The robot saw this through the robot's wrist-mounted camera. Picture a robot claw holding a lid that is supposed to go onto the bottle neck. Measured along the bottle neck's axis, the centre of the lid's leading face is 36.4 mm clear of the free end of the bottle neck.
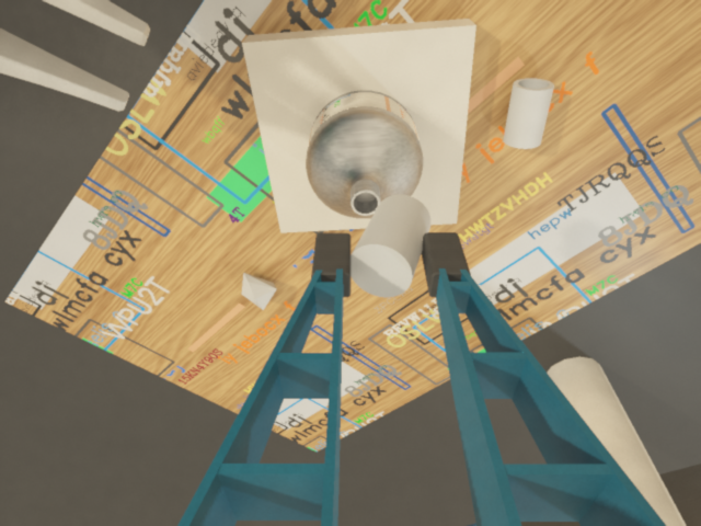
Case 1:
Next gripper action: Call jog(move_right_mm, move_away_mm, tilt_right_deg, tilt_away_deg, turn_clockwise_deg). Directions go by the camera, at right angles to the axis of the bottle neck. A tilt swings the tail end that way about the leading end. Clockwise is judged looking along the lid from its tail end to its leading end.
jog(-14.0, 13.9, 18, 3, 0)

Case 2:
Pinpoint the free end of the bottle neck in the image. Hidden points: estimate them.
(365, 203)

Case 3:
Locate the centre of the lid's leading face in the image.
(403, 219)

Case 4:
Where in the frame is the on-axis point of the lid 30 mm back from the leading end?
(380, 270)

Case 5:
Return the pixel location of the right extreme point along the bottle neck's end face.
(380, 201)

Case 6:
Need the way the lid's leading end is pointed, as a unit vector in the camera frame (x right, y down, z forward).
[0.32, -0.58, 0.75]

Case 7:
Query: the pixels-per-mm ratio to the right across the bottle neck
2.3

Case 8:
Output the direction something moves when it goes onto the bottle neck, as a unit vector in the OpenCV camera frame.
[0.01, -0.63, 0.78]

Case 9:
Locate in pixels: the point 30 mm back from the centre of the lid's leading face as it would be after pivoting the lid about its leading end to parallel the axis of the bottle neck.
(411, 274)

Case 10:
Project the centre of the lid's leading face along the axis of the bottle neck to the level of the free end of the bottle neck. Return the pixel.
(395, 171)

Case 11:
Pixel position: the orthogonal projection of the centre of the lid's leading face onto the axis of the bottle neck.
(367, 254)

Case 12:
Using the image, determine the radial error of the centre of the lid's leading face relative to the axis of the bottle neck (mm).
19.7 mm
